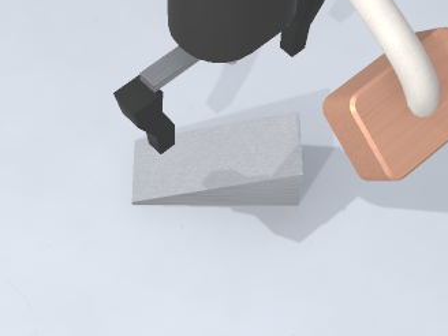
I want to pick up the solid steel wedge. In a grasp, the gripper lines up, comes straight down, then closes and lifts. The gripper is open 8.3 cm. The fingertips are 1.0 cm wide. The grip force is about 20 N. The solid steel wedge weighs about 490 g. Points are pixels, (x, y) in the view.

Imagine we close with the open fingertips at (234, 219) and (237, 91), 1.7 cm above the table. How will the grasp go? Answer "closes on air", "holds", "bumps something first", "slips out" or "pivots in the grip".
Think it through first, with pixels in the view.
Way in: clear.
The fingers overlap it by 0.6 cm from their tips.
Width at the pads: 3.9 cm
Once gripped, the pads press on it head-on.
Weight: about 490 g
Center of mass: (238, 163), 0.2 cm horizontally from the middle of where it's gripped
The pads can hold that.
Answer: holds
